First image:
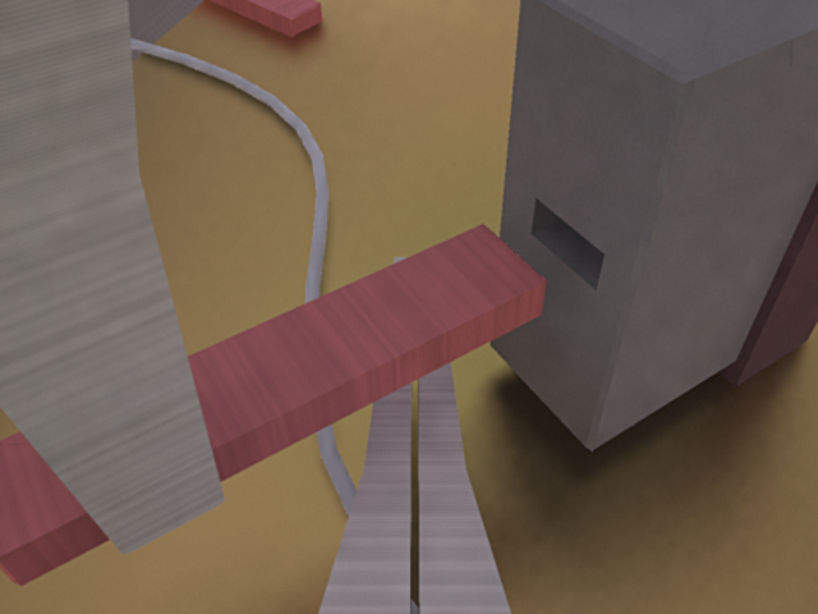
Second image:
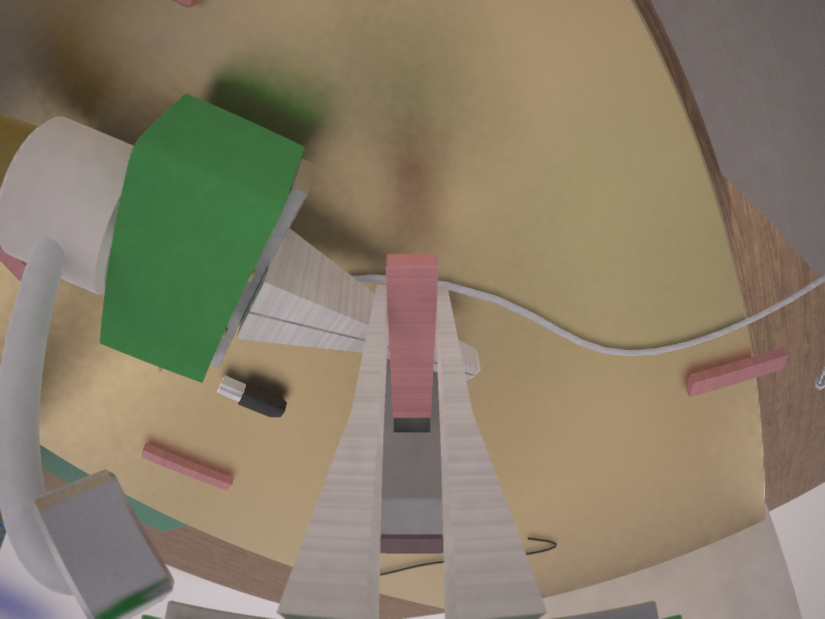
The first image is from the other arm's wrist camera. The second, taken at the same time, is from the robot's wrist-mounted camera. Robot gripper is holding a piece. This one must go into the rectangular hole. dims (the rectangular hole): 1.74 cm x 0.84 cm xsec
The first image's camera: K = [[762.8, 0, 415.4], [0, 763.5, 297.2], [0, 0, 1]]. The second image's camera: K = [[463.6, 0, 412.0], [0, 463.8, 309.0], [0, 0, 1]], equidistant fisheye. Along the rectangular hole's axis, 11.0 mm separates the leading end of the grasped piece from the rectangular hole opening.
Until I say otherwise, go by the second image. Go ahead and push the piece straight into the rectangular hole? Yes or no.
Yes. It's lined up and straight, so push it straight in.

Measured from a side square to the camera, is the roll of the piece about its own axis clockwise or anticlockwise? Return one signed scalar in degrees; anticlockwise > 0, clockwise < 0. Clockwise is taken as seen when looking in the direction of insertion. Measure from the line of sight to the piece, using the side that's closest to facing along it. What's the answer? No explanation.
0

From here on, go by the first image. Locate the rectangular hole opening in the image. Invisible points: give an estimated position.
(565, 243)

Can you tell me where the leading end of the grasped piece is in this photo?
(514, 266)

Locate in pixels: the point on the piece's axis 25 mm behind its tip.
(386, 329)

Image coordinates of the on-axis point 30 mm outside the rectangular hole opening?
(419, 314)

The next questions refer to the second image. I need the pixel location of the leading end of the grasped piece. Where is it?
(411, 411)

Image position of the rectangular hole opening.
(411, 424)

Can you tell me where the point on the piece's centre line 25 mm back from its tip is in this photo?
(411, 376)

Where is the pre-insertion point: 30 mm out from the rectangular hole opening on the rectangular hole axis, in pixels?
(411, 385)

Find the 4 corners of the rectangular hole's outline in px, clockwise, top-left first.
(393, 417), (430, 417), (430, 432), (392, 432)

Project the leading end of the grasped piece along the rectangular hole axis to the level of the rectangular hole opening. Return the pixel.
(411, 425)

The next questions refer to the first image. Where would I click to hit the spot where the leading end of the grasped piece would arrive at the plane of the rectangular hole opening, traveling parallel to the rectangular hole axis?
(565, 242)
